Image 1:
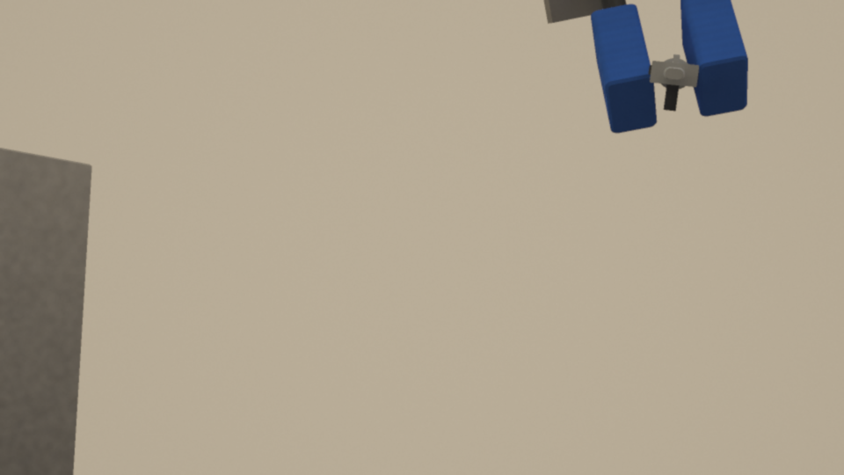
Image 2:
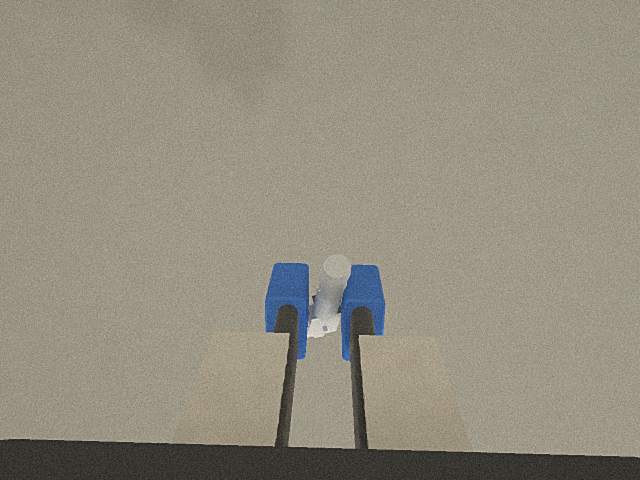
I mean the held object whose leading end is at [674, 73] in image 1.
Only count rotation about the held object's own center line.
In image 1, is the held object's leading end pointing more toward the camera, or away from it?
toward
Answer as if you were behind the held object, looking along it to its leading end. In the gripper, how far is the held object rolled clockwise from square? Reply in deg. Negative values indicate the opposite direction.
-17
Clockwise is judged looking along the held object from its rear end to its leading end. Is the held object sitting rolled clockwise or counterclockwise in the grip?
counterclockwise
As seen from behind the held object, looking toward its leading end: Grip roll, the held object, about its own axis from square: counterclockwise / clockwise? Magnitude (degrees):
counterclockwise, 17°
